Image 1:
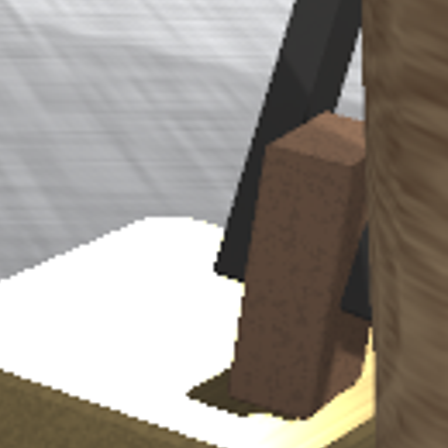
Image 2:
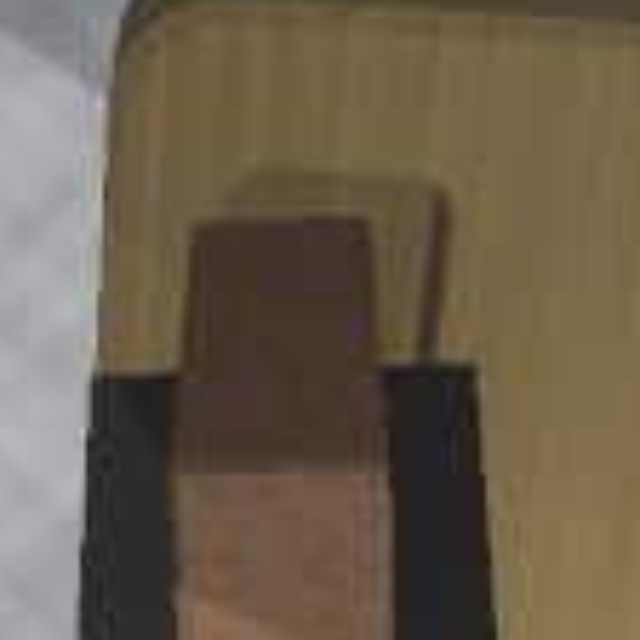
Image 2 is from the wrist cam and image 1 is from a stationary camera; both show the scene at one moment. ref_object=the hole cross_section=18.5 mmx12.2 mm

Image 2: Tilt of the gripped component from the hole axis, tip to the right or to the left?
right

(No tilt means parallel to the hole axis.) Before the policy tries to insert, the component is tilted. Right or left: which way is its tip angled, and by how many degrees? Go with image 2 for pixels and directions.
Right, 2 degrees

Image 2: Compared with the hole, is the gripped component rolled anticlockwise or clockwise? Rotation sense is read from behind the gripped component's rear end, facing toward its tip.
anticlockwise

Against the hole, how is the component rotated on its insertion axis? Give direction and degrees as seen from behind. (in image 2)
Anticlockwise 7°

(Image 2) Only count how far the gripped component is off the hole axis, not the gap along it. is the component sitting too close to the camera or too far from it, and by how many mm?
too far from the camera, 1 mm

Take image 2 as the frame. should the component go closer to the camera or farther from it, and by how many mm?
closer to the camera, 1 mm

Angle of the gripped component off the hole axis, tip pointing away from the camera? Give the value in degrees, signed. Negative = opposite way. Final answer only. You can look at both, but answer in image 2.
-1

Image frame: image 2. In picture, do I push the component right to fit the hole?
Yes

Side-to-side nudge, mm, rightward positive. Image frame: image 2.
2 mm
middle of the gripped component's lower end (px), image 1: (294, 387)
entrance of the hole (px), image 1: (272, 387)
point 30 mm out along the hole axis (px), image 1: (308, 124)
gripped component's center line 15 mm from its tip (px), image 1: (316, 259)
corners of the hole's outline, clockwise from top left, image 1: (181, 395), (266, 348), (361, 379), (278, 429)
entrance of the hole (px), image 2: (326, 332)
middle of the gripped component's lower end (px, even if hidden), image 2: (286, 349)
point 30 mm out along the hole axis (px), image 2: (350, 609)
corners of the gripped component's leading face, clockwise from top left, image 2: (199, 226), (364, 220), (369, 467), (212, 471)
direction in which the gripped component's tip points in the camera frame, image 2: [0.05, -0.48, 0.88]
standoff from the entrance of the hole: 0 mm
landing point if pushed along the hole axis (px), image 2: (286, 347)
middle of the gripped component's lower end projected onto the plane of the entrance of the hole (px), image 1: (294, 390)
